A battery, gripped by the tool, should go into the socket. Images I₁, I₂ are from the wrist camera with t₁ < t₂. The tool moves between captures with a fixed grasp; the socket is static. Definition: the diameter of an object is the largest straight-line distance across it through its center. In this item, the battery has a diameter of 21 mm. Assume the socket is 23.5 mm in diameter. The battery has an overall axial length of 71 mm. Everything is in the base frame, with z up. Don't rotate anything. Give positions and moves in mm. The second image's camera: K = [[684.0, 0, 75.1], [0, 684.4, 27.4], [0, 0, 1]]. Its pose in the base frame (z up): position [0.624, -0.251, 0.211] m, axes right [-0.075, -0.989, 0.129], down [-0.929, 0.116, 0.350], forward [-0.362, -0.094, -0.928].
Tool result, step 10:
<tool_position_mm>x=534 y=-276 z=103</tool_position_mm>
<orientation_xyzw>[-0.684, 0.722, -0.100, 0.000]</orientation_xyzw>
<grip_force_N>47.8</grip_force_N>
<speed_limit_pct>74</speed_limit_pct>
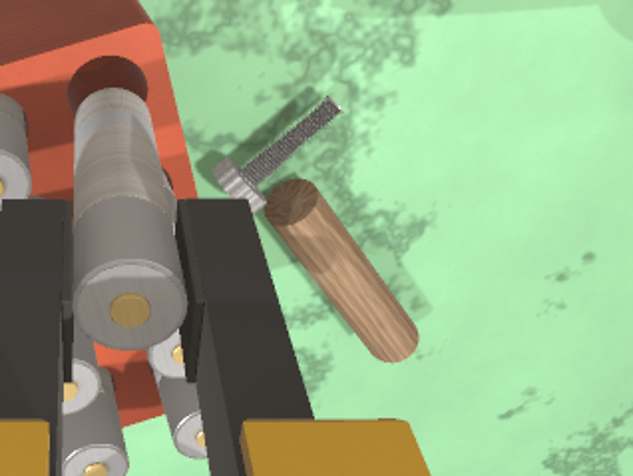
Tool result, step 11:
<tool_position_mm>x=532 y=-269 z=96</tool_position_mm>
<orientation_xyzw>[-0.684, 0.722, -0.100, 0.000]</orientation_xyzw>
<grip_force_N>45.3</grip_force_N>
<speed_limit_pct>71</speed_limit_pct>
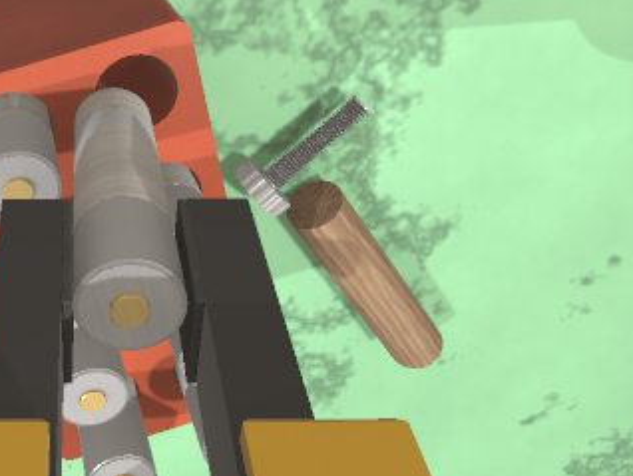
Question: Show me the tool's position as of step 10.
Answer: x=534 y=-276 z=103
